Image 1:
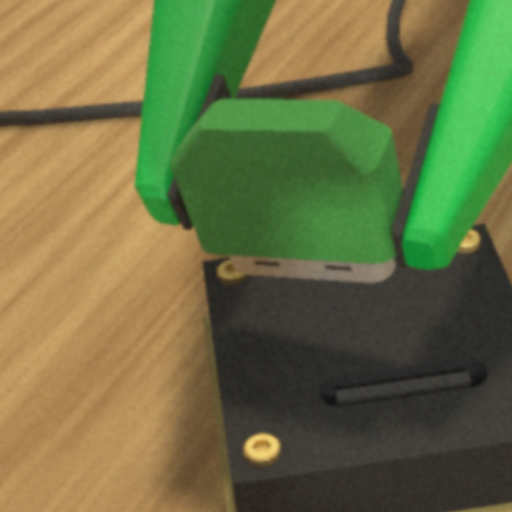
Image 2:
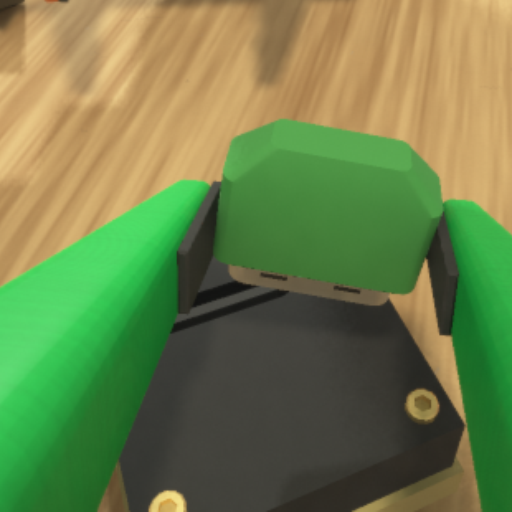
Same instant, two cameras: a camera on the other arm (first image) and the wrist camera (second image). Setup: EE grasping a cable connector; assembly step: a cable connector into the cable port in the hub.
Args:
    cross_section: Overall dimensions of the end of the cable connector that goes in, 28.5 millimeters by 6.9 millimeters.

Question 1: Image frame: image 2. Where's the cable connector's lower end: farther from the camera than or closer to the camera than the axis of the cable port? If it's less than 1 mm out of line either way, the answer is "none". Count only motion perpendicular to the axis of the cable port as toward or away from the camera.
Closer

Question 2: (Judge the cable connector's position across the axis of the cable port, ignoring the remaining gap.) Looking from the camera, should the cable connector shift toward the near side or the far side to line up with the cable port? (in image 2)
Far side

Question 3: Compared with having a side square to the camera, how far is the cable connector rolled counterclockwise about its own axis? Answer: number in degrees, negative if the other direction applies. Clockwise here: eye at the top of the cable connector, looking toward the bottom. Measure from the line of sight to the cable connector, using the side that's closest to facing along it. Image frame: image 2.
6

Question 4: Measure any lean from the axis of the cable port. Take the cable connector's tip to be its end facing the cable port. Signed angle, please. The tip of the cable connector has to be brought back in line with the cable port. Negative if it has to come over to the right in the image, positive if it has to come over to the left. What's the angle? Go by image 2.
-9°

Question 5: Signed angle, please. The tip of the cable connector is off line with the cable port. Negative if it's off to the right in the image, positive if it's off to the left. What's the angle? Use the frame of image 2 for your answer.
9°

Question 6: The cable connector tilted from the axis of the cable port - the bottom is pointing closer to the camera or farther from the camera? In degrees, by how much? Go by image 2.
4° closer

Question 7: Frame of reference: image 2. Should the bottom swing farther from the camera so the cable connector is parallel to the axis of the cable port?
Yes

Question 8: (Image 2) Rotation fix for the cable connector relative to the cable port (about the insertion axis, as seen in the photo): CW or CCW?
CCW
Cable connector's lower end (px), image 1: (312, 265)
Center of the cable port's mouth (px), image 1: (403, 382)
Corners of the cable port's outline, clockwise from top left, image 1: (316, 379), (480, 355), (491, 384), (323, 409)
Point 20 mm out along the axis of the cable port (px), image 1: (403, 291)
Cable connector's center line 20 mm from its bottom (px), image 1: (285, 169)
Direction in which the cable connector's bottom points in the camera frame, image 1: [0.20, 0.70, 0.69]
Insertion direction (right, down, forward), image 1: [0.04, 0.74, 0.67]
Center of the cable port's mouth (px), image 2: (222, 300)
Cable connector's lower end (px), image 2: (309, 280)
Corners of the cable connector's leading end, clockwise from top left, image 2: (232, 251), (387, 279), (388, 309), (225, 281)
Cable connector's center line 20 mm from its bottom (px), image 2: (329, 194)
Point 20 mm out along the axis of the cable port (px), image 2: (215, 232)
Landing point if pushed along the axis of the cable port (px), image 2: (307, 335)
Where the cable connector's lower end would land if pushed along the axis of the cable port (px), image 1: (317, 339)
